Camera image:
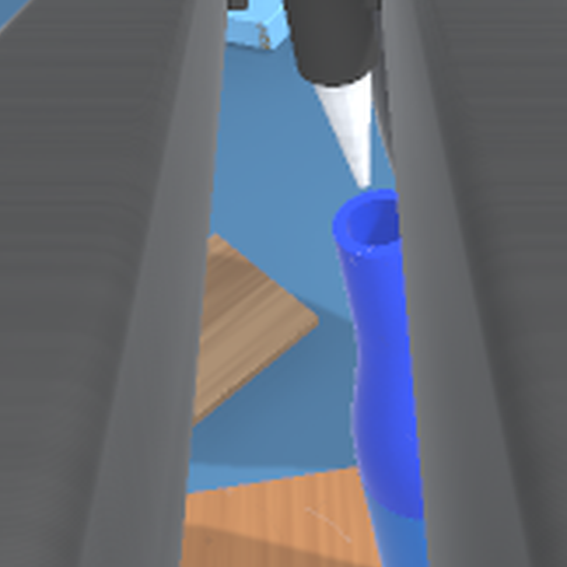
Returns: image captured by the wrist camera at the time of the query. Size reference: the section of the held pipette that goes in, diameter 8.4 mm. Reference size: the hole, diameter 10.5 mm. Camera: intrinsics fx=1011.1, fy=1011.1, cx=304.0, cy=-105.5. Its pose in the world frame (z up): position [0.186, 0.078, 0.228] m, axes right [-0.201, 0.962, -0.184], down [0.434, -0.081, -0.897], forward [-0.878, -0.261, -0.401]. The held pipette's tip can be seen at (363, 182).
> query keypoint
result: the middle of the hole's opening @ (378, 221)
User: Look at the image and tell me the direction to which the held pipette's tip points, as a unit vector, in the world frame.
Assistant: [0.00, 0.00, -1.00]
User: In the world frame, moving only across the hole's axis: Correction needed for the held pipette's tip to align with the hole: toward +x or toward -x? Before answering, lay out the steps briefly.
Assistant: Move to the right ≈ 1.0 mm, along [-0.28, 0.96, 0.00]
Move further from the camera ≈ 10.5 mm, along [-0.96, -0.28, 0.00]
x: 1.0 × -0.28 + 10.5 × -0.96 = -10.4 mm
So: -x
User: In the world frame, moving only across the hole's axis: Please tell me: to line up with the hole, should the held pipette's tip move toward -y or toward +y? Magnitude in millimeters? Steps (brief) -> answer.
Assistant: Move to the right ≈ 1.0 mm, along [-0.28, 0.96, 0.00]
Move further from the camera ≈ 10.5 mm, along [-0.96, -0.28, 0.00]
y: 1.0 × 0.96 + 10.5 × -0.28 = -2.0 mm
So: -y, 2.0 mm
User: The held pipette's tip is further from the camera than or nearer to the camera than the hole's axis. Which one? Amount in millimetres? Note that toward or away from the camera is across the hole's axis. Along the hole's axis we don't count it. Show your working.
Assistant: Tip at (363, 182), hole at (378, 221)
Gap along the axis ≈ 16.9 mm
Pushed straight in, it lands at (381, 271)
Its miss has a component of 49.7 px nearer to the camera
Scale that way ≈ 4.74 px/mm
Offset = 49.7 / 4.74 = 10.5 mm
So: Nearer, 10.5 mm
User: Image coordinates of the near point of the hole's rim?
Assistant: (383, 245)
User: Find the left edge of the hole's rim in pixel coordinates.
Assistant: (346, 228)
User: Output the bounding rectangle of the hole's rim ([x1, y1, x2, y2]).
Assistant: [345, 198, 411, 246]
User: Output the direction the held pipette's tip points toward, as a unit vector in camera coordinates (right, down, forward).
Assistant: [0.18, 0.90, 0.40]
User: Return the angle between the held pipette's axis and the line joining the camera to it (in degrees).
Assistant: 50°
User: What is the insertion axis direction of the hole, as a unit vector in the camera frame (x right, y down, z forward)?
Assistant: [0.18, 0.90, 0.40]
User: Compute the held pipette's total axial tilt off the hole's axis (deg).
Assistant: 0°
